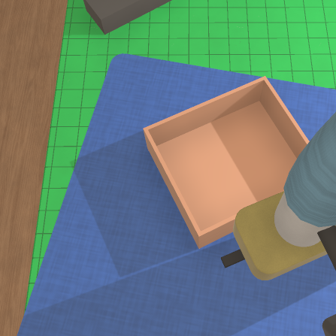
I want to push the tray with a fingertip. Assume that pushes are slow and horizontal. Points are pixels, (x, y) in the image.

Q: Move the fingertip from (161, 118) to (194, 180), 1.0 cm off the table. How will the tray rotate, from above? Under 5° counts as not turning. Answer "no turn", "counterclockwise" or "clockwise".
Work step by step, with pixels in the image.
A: In the image, it goes mostly down.
The center of mass is at (232, 162).
The push's line passes left of the center of mass.
Pushing down, left of the center of mass, turns it counterclockwise.
Answer: counterclockwise
